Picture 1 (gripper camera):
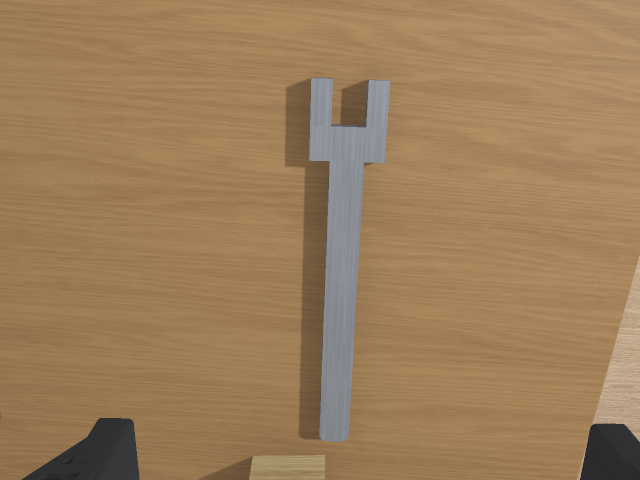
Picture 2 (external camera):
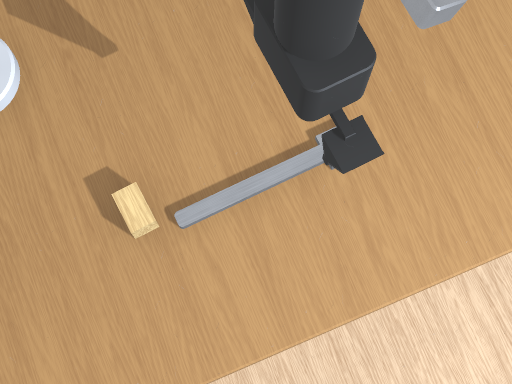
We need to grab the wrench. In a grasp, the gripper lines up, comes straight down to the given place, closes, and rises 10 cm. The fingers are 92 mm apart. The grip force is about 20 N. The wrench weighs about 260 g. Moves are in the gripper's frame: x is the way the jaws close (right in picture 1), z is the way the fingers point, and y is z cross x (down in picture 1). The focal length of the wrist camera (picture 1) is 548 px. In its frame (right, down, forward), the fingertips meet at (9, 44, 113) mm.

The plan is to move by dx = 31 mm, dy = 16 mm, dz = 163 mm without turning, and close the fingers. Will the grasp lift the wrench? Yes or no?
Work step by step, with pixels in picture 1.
Open fingertips: (306, 256) and (490, 259)
Their height above the table: 6 mm
Way in: clear.
The fingers overlap it by 3 mm from their tips.
Width at the pads: 15 mm
Once gripped, the pads press on it head-on.
Weight: about 260 g
Center of mass: (341, 260), 2 mm horizontally from the middle of where it's gripped
The pads can hold that.
Answer: Yes

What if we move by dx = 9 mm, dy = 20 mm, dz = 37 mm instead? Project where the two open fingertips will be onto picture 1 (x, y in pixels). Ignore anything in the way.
(215, 419) and (541, 423)

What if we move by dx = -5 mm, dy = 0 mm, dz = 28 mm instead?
(154, 374) and (514, 379)
